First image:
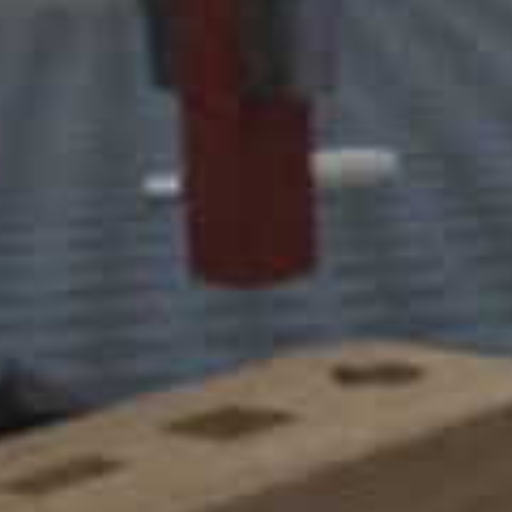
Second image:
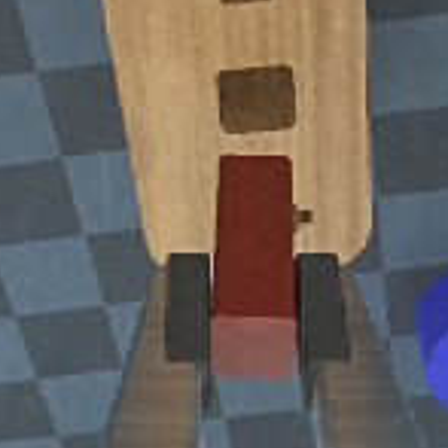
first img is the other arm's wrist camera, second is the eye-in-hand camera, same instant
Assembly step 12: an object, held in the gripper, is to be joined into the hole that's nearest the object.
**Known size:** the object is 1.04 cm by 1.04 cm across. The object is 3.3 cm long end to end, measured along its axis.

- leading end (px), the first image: [253, 275]
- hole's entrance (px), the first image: [228, 422]
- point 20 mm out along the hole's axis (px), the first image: [213, 237]
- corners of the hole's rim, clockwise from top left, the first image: [150, 428], [229, 403], [307, 416], [227, 442]
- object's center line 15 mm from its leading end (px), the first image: [247, 134]
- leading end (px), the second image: [254, 184]
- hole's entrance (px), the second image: [256, 100]
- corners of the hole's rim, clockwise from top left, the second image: [213, 71], [293, 63], [297, 128], [221, 135]
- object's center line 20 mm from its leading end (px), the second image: [253, 278]
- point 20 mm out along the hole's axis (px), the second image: [262, 180]
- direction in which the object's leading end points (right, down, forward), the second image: [0.05, -0.63, 0.78]
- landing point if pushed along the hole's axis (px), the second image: [250, 123]
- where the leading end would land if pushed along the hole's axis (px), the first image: [264, 415]
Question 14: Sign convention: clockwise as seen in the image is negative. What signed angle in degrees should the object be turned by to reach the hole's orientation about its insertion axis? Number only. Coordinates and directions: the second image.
6
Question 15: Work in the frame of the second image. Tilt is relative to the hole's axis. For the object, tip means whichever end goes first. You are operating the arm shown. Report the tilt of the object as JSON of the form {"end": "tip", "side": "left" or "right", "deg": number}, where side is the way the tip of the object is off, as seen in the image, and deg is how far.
{"end": "tip", "side": "right", "deg": 3}
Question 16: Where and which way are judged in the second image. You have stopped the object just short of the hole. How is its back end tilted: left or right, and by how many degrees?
Left, 3°
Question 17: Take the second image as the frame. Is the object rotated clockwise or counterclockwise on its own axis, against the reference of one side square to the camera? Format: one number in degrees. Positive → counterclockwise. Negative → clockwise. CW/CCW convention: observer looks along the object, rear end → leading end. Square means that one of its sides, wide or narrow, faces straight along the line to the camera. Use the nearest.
-1
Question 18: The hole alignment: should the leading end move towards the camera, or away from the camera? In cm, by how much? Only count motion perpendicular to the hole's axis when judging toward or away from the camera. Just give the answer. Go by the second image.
0.4 cm towards
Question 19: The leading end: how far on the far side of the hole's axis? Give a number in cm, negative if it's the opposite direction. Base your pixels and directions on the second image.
0.4
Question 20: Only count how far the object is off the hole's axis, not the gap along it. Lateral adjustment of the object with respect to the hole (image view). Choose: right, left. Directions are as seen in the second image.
Right
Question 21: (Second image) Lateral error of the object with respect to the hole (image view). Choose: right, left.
Left
